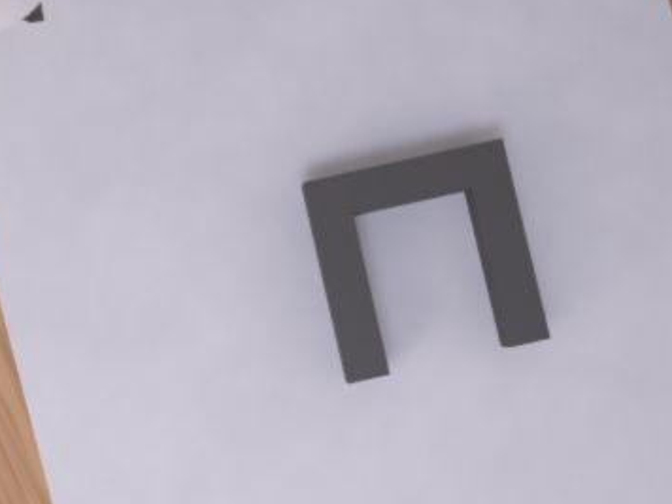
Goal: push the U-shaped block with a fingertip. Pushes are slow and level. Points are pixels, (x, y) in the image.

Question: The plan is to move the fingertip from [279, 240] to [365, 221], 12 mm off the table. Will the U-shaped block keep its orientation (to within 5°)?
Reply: No
